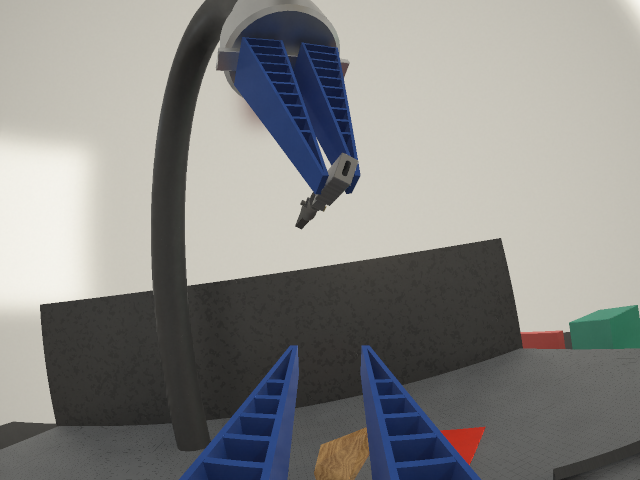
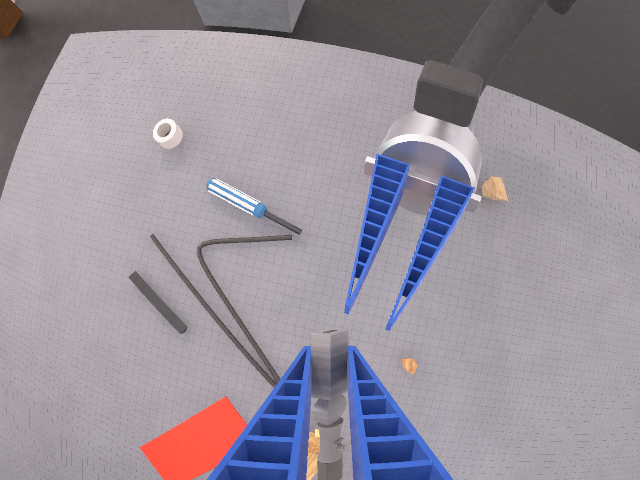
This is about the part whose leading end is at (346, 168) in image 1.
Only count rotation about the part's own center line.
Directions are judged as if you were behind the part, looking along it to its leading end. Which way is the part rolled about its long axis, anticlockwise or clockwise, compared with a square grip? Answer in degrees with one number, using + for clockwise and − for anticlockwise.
-30
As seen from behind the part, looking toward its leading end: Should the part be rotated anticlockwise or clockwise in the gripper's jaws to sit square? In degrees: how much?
30 deg clockwise
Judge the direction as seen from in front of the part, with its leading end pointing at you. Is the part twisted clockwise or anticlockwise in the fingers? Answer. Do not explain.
Clockwise
